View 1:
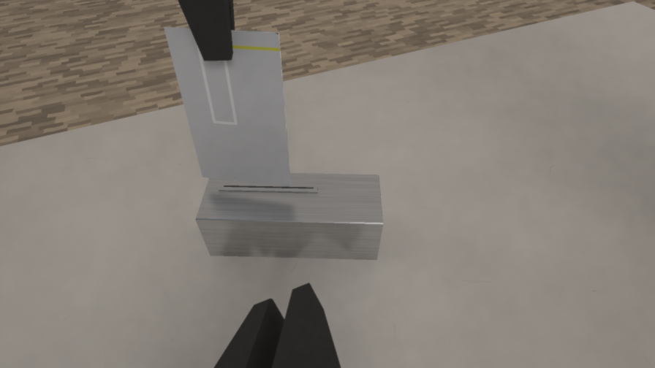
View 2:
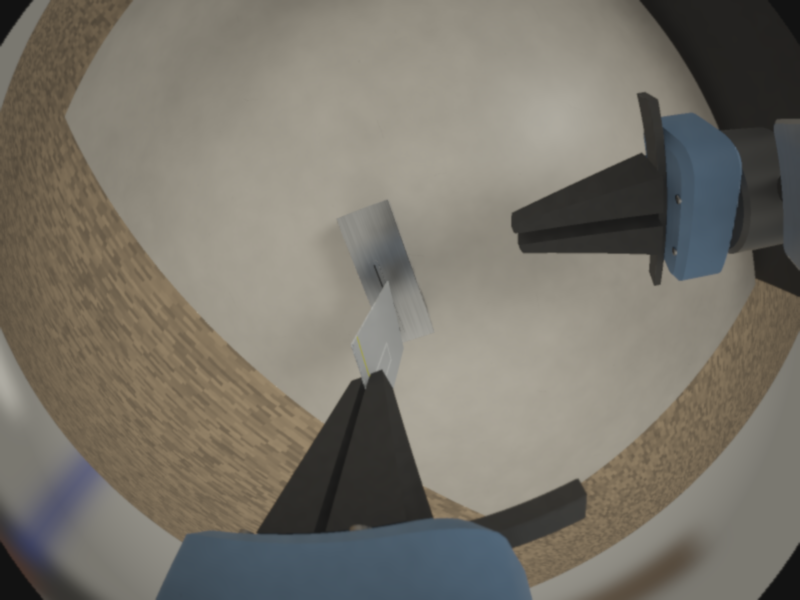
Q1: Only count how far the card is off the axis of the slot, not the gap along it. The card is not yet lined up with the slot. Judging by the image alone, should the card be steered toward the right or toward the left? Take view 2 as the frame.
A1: Toward the left
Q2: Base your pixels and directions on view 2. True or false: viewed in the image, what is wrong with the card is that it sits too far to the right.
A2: True
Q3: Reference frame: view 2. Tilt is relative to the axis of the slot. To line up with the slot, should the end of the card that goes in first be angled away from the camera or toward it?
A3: away
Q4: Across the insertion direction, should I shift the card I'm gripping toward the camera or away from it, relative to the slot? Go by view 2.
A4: I should shift it toward the camera.
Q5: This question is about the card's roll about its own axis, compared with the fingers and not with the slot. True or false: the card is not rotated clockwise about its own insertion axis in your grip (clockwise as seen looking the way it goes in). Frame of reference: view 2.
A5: False
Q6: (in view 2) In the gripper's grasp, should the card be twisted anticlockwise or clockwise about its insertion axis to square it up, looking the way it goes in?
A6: Anticlockwise
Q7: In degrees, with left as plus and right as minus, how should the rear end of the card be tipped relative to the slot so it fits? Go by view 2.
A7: -7.7°
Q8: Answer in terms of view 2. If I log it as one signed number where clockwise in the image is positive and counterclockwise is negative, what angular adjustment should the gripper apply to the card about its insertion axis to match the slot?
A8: -7.9°
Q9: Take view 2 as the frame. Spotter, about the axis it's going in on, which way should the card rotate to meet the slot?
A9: Counterclockwise
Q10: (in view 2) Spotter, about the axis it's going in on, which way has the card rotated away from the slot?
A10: Clockwise
